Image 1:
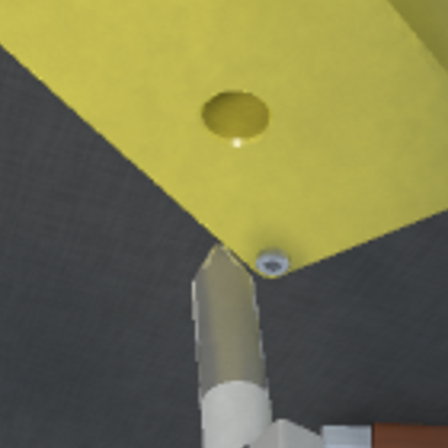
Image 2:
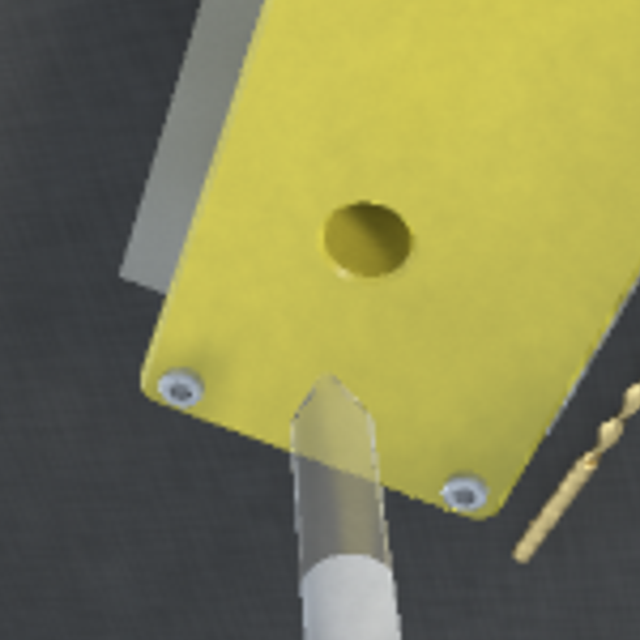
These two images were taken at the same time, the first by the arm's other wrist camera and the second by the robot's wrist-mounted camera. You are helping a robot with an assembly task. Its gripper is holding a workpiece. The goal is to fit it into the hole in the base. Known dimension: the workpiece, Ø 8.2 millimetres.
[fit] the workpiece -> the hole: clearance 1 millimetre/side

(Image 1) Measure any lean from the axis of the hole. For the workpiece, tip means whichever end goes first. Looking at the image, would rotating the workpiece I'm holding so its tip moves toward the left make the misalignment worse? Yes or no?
Yes
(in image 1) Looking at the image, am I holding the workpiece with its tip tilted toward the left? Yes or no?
Yes
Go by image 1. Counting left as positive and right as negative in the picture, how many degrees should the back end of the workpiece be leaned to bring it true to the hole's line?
8°
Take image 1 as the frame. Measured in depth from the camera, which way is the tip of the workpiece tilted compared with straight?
Away from the camera
